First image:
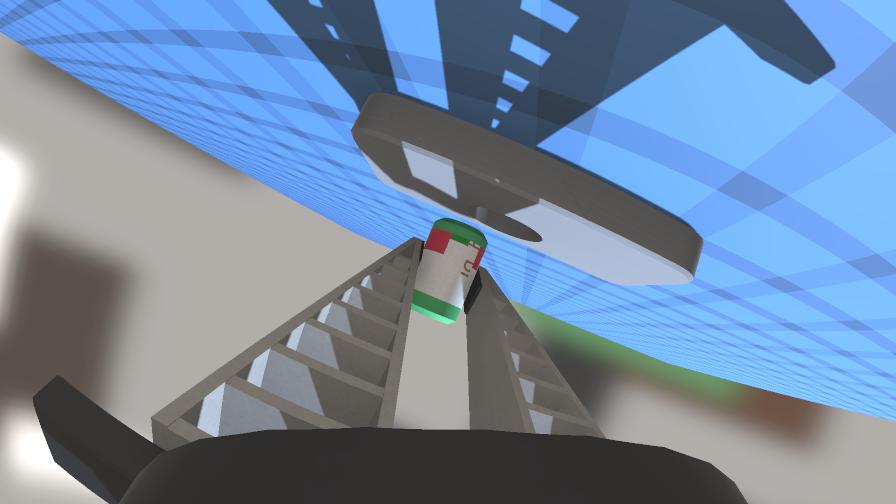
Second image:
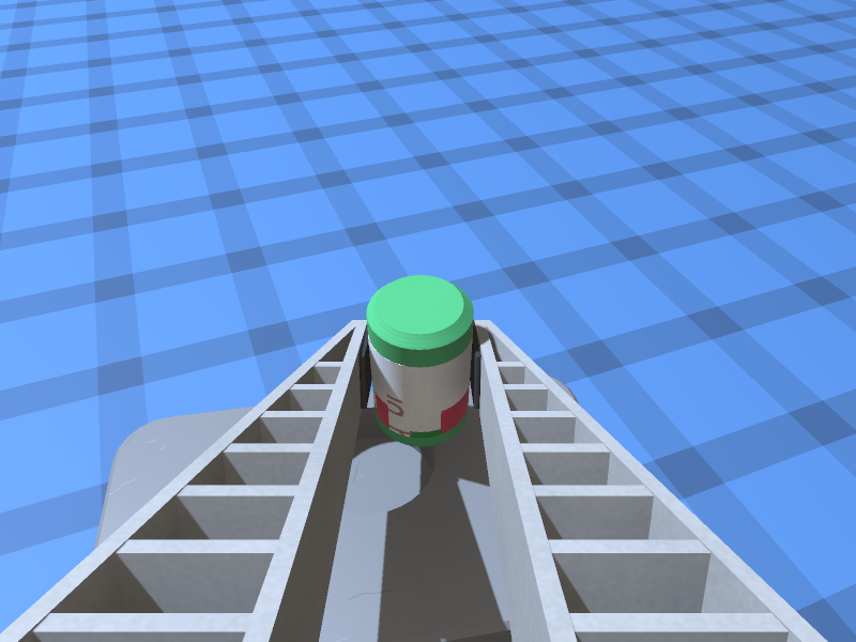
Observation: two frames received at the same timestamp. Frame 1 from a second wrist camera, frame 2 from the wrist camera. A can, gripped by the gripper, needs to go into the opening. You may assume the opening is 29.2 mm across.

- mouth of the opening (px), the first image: [503, 224]
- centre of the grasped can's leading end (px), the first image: [463, 227]
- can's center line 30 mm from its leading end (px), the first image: [430, 305]
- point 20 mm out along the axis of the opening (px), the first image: [481, 277]
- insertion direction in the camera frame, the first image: [0.40, -0.91, 0.08]
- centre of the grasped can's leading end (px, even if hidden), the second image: [421, 414]
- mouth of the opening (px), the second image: [370, 456]
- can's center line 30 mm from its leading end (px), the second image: [420, 317]
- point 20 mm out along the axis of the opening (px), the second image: [364, 395]
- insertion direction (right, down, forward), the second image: [0.00, 0.75, 0.66]
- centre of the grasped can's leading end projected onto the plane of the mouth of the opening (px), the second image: [421, 430]
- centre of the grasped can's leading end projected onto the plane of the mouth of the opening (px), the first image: [469, 213]
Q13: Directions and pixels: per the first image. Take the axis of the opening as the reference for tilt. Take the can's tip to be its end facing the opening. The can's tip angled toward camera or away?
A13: away
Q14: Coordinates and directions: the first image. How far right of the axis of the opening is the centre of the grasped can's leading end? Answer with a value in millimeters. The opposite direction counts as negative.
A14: -13
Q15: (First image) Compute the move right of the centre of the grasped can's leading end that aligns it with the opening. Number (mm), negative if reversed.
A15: +13
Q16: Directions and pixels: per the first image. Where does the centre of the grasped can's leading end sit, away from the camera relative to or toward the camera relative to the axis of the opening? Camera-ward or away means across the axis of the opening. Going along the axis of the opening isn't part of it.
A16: away
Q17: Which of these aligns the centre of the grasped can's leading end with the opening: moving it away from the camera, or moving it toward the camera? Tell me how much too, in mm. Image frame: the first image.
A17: toward, 5 mm
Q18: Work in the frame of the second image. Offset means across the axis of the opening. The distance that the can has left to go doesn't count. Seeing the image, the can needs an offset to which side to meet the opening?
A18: The left
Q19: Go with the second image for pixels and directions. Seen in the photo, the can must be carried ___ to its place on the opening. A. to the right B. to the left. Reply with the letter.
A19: B
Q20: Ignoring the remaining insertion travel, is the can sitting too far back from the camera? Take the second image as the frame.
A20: Yes.
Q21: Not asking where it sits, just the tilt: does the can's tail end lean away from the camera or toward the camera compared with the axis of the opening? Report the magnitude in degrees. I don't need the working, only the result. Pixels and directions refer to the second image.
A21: toward, 3°
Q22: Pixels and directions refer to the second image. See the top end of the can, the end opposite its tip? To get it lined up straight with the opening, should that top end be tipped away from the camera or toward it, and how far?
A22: Away from the camera, 3 degrees.
